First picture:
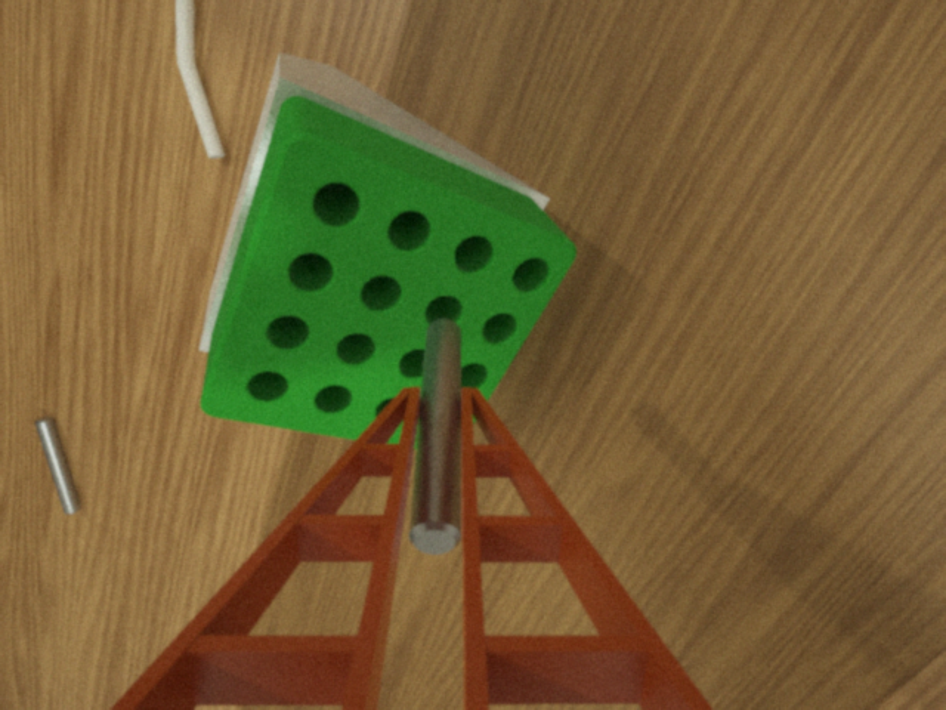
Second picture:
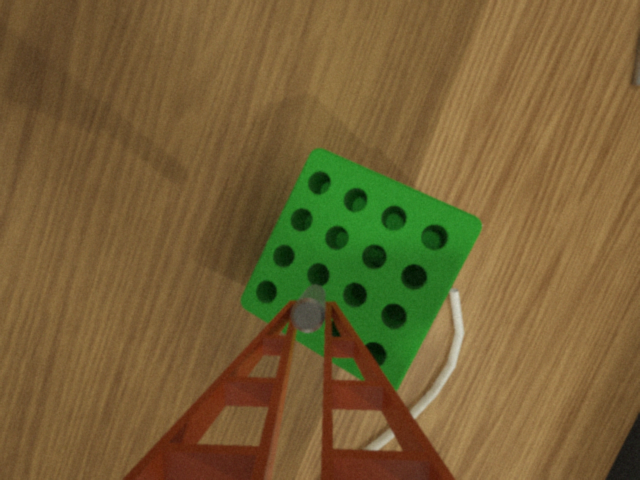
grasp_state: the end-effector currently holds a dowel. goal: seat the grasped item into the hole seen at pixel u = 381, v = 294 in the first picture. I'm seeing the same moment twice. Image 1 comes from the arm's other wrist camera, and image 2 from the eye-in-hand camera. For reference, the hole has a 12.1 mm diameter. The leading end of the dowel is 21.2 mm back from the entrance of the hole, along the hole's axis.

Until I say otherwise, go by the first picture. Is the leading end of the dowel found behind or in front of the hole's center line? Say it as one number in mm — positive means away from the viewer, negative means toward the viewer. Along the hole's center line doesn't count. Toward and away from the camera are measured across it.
+4.3

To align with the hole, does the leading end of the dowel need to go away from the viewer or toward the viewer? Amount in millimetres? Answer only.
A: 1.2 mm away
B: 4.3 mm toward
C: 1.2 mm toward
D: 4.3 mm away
B

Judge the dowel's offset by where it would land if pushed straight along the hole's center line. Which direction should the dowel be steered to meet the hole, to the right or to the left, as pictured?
It should be steered to the left.

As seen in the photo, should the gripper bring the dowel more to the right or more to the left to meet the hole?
It should bring it more to the left.

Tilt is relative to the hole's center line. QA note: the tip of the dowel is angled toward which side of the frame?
Right
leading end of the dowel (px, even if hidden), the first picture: [444, 331]
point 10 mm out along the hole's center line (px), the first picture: [386, 312]
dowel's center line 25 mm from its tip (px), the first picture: [441, 391]
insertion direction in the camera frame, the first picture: [-0.27, -0.59, 0.77]
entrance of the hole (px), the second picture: [354, 294]
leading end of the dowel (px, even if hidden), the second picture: [315, 295]
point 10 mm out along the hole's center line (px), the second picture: [350, 296]
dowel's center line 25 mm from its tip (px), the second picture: [313, 300]
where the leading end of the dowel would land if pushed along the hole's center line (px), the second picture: [327, 291]
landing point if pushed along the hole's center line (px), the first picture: [428, 292]
